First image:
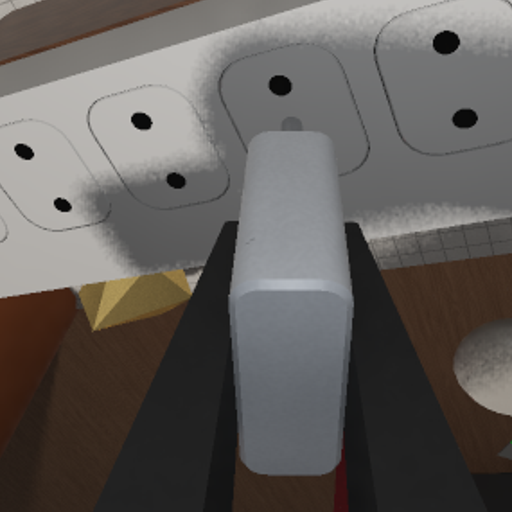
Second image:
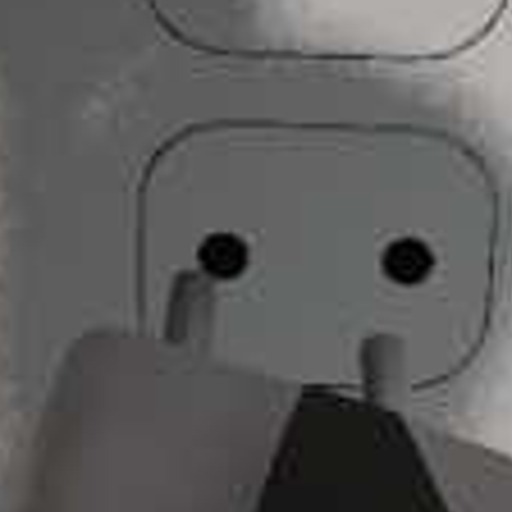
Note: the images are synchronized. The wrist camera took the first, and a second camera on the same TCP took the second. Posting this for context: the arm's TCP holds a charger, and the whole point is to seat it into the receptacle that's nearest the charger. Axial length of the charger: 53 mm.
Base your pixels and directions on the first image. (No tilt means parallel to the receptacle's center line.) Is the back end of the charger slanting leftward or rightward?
It slants rightward.

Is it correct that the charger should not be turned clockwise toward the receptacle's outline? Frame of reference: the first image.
Yes

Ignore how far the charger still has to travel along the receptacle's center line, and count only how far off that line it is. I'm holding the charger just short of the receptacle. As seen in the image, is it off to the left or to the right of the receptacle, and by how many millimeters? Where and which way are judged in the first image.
To the right, 1.3 mm

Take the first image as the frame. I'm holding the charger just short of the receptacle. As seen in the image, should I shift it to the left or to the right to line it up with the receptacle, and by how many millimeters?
To the left, 1.3 mm

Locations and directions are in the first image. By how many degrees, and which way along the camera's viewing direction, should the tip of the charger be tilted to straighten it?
4° toward the camera

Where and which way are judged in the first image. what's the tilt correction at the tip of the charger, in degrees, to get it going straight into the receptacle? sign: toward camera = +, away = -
+4°

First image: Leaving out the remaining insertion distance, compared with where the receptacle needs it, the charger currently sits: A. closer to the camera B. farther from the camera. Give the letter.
B

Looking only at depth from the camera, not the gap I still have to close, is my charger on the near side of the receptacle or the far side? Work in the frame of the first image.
It's on the far side.

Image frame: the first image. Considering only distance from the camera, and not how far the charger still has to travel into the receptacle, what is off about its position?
It is too far from the camera
